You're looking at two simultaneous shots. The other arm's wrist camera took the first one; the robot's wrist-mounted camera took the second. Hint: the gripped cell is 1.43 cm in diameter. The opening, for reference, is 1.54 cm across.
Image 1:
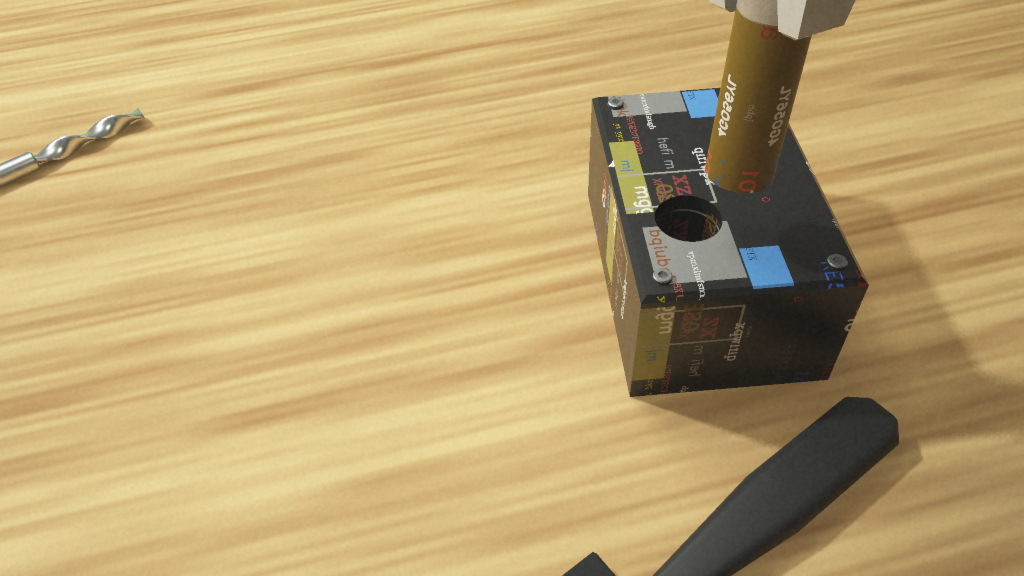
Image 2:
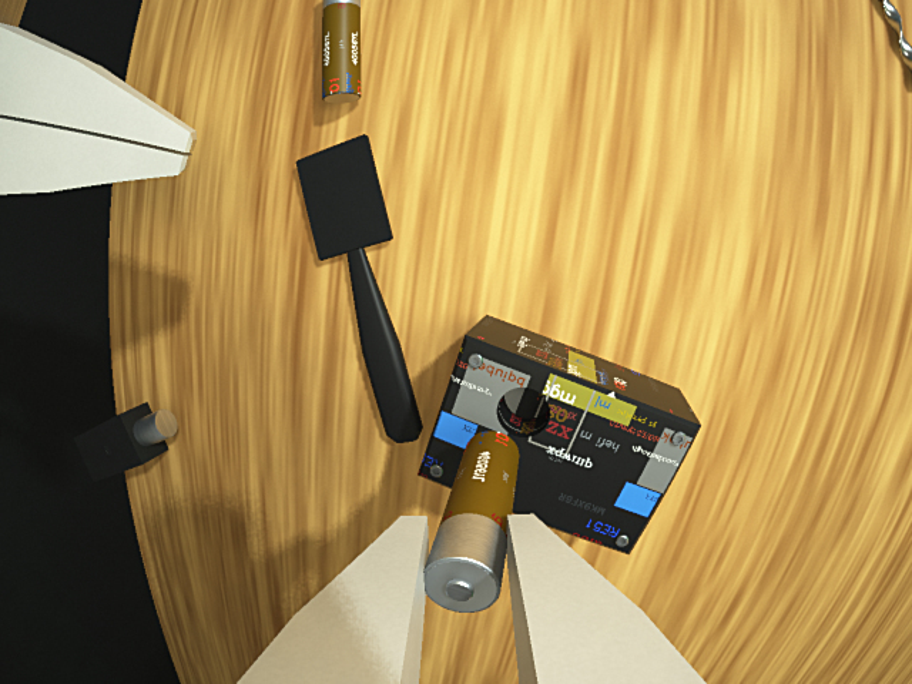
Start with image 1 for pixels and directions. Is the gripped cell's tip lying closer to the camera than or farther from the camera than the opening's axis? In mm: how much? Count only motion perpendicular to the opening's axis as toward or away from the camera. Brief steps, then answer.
Image 1: tip at (738, 174), opening at (688, 218)
Image 2: tip at (492, 454), opening at (523, 412)
Let g be the gap along the axis, d the offset away from image 1's camera, and s the offset to the right in image 1
s ≈ 8.9 mm
In image 1 it looks 10.7 mm out along the axis: 0.73 g + 0.68 d - 0.02 s = 10.7
In image 2 it looks -4.5 mm across the axis (right is positive): 0.9 d - 0.43 s = -4.5
Solving: g = 15.6 mm, d = -0.7 mm
So: 0.7 mm closer
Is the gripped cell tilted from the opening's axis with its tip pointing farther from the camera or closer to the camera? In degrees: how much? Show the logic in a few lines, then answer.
Tip at (738, 174)
30 mm back along its center line: (769, 42)
If it were straight, that would be at (766, 49)
The difference has a component of 7.7 px farther from the camera
At about 2.94 px/mm, that's 7.7 / 2.94 = 2.6 mm
Its tail end leans asin(2.6 / 30) = 5° that way, so its tip points closer to the camera
So: 5° closer
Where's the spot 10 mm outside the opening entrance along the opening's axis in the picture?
(694, 185)
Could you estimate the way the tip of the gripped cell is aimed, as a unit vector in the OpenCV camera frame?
[0.00, 0.72, 0.69]
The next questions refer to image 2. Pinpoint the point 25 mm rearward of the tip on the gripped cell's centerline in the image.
(479, 509)
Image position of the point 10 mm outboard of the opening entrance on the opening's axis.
(519, 426)
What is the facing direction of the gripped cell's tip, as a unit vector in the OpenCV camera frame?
[0.17, -0.28, 0.94]
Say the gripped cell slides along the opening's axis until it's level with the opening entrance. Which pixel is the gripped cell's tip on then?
(501, 431)
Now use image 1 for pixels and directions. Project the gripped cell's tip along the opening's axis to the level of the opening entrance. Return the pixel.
(727, 227)
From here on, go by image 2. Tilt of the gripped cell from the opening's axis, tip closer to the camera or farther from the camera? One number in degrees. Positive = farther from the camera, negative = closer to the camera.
-2
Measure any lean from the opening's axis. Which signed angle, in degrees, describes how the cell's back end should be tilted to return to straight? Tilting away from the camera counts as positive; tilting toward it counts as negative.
-2°
